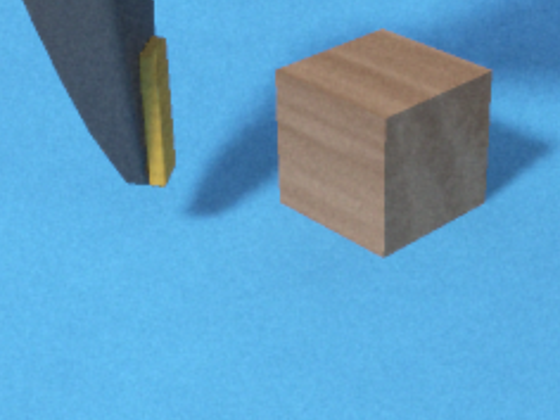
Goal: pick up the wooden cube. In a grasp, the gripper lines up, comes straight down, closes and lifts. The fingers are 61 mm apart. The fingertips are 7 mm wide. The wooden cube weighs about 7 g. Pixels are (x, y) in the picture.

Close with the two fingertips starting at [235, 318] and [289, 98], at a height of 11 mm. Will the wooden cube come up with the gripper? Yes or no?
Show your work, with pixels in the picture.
Way in: clear.
The fingers overlap it by 12 mm from their tips.
They only catch its edge, so the first finger pushes it aside.
Answer: No
